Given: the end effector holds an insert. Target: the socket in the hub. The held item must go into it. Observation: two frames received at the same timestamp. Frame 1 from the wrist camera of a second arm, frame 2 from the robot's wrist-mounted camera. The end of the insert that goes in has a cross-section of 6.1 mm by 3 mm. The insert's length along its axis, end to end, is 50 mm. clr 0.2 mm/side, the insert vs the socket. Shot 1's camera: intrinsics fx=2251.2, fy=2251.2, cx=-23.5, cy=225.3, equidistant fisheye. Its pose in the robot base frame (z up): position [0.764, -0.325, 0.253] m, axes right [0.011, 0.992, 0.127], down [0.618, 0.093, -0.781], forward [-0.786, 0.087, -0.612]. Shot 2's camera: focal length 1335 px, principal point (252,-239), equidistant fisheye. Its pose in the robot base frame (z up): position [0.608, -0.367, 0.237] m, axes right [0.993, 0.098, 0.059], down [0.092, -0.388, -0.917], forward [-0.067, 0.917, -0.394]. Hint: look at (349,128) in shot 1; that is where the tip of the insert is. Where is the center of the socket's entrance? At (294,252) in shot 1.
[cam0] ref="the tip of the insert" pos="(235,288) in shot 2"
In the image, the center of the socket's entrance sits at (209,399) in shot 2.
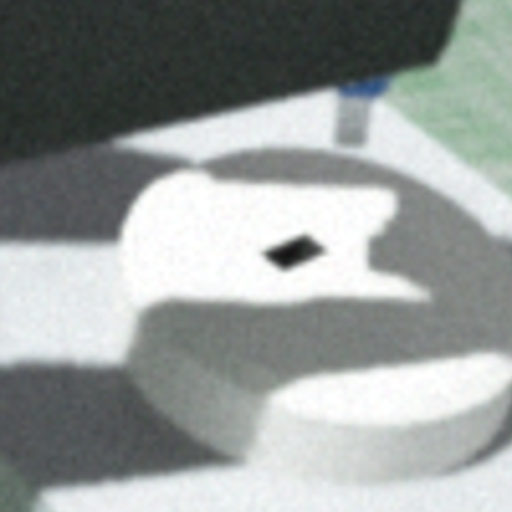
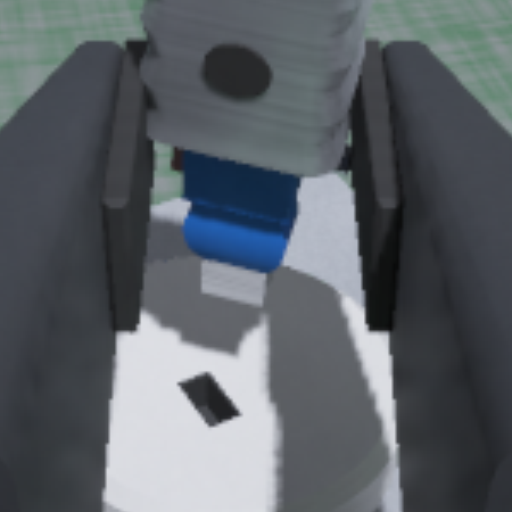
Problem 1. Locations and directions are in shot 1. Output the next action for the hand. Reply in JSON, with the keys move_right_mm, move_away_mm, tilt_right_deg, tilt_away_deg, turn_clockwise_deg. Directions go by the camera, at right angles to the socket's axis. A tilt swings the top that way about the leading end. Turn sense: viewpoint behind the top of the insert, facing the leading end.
{"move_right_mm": -1.9, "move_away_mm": 1.3, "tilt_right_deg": 5, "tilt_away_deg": 2, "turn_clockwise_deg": 44}
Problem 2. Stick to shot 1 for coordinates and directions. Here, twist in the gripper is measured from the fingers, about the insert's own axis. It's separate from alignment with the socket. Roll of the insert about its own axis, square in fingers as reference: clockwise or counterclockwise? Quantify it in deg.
15° clockwise
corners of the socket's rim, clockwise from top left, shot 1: (258,252), (306,232), (330,251), (282,272)
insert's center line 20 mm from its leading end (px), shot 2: (247,146)
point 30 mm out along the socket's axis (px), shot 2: (222,188)
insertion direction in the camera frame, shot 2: [-0.06, 0.92, 0.39]
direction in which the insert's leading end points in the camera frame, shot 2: [-0.06, 0.87, 0.48]
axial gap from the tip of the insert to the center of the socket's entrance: 0.0158 m
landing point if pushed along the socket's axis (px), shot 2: (227,390)
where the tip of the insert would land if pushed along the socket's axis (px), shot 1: (311,265)
